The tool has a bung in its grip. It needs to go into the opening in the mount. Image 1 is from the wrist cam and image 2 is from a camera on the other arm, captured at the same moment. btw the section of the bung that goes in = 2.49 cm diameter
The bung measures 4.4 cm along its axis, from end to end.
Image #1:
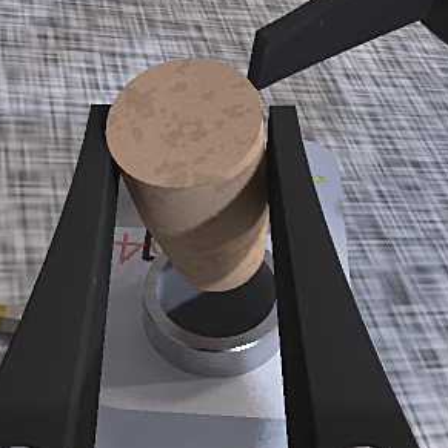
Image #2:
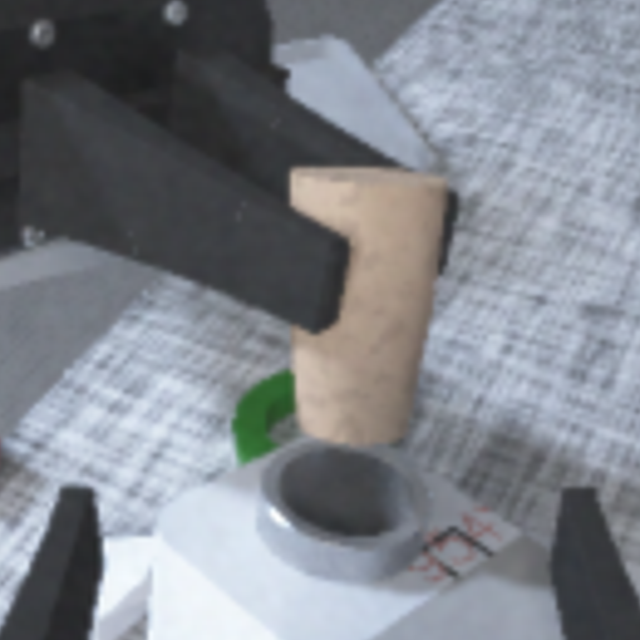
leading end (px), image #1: x=218, y=246
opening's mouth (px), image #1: x=216, y=286
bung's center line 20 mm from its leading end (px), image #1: x=203, y=194
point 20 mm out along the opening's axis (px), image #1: x=218, y=218
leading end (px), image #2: x=352, y=426
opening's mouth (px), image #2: x=347, y=490
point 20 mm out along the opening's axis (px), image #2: x=365, y=400
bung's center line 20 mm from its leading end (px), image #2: x=360, y=314
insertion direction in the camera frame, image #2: [-0.16, 0.85, 0.50]
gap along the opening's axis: 13.7 mm
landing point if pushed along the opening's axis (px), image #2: x=340, y=487
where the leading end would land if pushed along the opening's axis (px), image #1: x=216, y=292

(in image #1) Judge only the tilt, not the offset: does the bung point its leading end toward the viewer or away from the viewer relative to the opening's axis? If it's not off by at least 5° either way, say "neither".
away

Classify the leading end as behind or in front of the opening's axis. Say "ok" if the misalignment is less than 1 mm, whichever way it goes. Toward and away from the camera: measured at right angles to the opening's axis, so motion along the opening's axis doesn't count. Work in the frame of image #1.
in front

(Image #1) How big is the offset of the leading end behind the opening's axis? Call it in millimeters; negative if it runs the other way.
-1.5

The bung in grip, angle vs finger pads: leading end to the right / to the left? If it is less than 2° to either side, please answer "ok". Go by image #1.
right

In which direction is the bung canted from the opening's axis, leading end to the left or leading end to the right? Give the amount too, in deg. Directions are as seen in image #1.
8° right

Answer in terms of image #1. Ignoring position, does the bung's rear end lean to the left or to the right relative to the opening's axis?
left

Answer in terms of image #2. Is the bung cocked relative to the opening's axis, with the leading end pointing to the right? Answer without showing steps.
yes

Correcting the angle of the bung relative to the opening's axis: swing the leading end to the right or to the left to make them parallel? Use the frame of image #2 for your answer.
left
